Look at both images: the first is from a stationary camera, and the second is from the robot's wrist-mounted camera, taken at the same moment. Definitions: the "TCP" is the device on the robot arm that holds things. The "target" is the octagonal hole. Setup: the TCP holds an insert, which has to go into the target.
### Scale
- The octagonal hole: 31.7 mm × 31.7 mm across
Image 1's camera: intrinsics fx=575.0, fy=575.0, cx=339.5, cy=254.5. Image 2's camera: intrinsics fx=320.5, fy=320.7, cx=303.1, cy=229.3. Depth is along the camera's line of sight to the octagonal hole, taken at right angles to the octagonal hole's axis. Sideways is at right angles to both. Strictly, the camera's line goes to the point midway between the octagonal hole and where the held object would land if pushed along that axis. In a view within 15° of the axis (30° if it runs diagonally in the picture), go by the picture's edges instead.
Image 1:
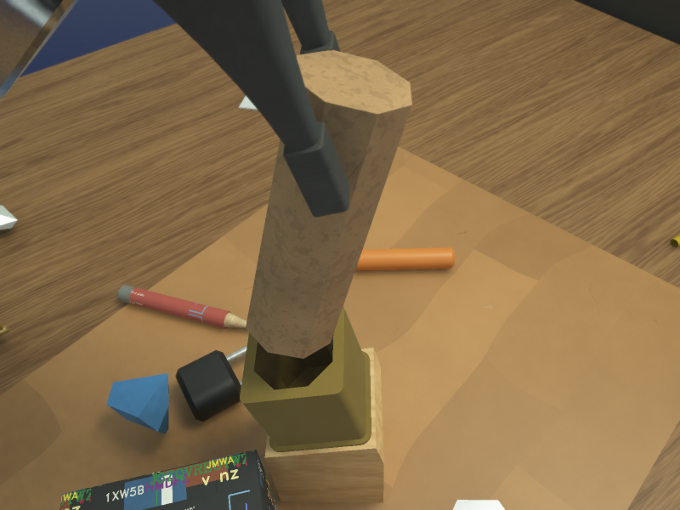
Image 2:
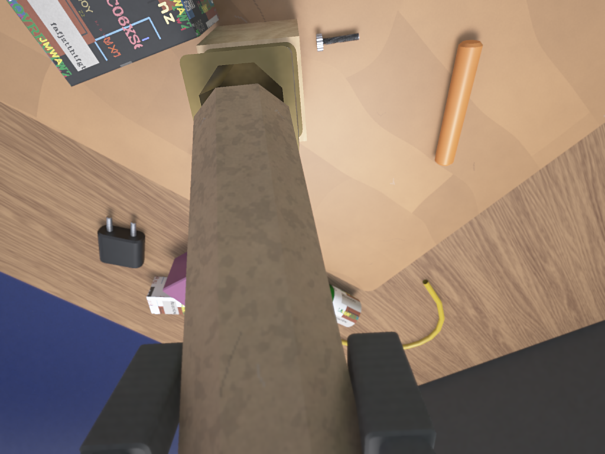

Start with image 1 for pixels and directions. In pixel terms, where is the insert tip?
[290, 322]

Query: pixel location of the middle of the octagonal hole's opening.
[293, 351]

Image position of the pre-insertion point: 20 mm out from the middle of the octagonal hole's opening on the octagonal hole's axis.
[277, 322]

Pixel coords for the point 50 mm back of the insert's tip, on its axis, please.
[317, 219]

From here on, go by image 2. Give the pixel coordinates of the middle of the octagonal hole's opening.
[243, 109]

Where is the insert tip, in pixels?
[245, 127]

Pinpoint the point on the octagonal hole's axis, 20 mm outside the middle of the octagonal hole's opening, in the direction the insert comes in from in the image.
[234, 119]

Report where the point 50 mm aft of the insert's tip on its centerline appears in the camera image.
[256, 250]

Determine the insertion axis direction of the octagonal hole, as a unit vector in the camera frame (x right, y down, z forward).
[-0.02, -0.49, 0.87]

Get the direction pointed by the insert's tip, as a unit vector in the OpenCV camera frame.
[-0.16, -0.82, 0.56]

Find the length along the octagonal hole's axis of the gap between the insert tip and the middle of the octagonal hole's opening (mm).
16 mm

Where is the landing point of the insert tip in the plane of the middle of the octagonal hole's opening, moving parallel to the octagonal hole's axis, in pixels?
[250, 119]

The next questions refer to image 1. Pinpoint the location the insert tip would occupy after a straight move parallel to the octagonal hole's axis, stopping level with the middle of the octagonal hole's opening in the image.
[302, 345]

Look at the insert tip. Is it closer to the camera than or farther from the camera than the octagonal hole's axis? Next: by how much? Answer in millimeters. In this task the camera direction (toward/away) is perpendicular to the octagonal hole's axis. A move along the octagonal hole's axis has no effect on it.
0 mm

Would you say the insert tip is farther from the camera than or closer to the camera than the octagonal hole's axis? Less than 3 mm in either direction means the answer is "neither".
neither

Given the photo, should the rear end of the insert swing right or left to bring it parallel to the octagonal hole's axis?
Left

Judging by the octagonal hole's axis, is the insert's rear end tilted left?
No

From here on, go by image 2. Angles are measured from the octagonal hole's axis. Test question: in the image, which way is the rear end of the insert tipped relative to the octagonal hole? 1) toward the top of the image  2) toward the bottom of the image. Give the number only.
2

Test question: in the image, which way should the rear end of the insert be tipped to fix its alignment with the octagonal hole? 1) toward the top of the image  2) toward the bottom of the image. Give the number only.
1

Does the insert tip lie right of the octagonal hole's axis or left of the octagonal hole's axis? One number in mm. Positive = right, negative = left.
+3
